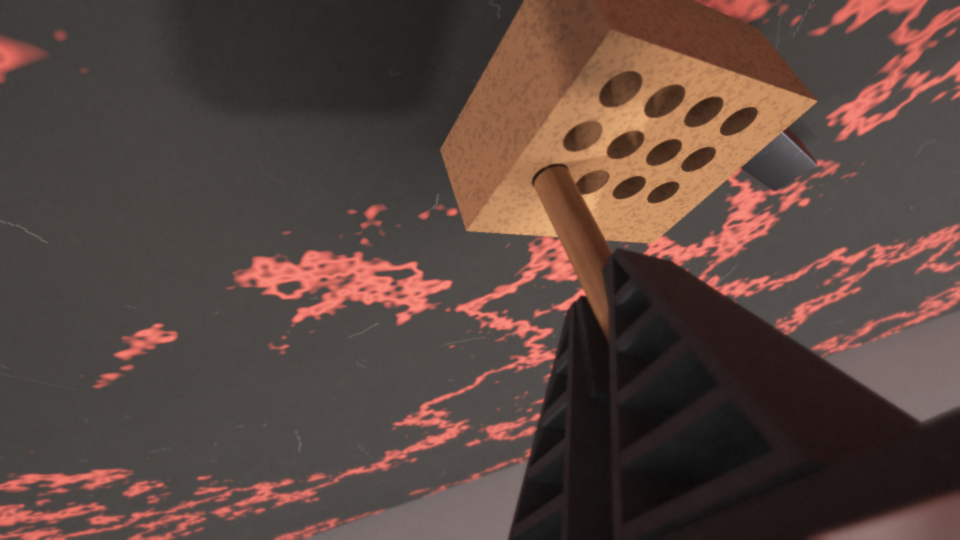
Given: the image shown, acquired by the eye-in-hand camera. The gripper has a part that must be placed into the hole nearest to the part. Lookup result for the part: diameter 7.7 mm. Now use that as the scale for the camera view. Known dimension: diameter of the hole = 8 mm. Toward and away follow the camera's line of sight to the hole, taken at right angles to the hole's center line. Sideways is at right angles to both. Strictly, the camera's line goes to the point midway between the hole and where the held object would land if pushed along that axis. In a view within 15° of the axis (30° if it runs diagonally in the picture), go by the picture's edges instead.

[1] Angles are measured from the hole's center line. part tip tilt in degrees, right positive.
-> -2

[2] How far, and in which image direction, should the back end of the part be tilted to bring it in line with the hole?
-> 2° to the left

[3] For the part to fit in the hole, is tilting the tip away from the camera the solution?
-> No

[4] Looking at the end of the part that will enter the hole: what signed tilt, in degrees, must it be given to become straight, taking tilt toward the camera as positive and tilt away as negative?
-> 3°

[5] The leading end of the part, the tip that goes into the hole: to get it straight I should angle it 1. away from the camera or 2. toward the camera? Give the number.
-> 2
